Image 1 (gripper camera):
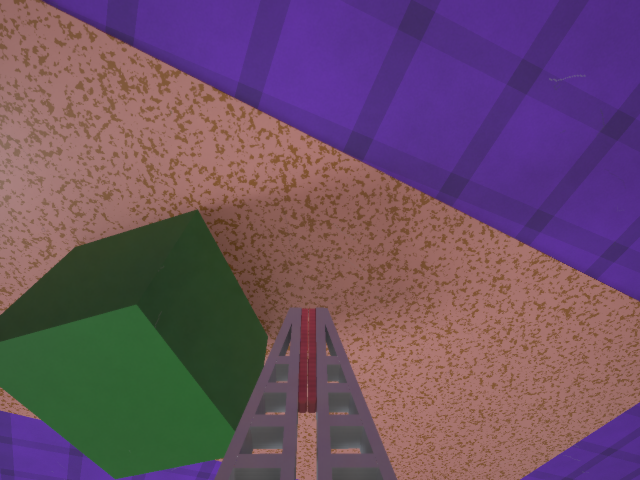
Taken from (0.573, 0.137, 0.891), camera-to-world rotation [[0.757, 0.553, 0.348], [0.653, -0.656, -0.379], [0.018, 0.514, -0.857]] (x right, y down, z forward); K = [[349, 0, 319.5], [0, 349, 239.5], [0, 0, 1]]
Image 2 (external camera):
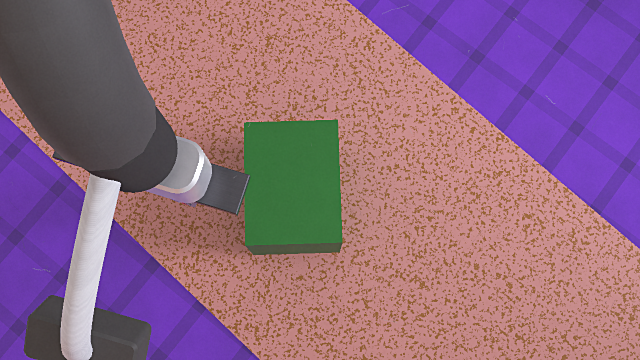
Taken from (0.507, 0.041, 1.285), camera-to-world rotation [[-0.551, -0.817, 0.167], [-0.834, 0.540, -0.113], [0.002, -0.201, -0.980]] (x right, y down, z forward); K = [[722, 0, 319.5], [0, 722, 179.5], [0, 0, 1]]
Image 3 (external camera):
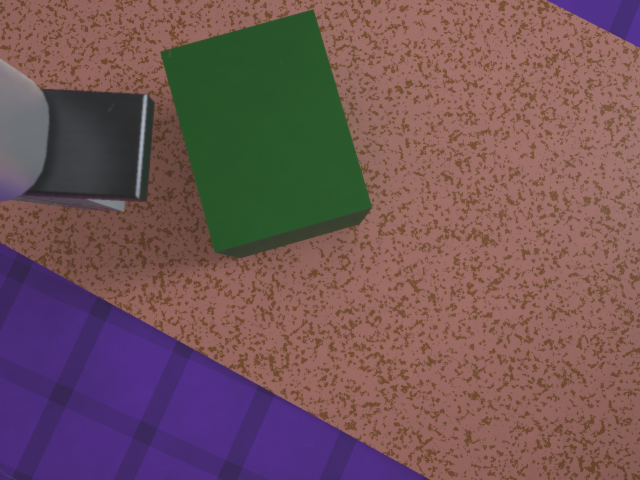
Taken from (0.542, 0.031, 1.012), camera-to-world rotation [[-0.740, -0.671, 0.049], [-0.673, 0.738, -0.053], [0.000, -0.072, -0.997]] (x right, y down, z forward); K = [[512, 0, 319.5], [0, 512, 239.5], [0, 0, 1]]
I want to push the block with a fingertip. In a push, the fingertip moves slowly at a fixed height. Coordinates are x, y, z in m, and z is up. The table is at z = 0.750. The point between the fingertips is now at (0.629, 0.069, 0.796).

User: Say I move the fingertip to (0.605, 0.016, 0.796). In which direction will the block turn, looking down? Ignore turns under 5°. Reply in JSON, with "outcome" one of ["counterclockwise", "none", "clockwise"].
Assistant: {"outcome": "none"}
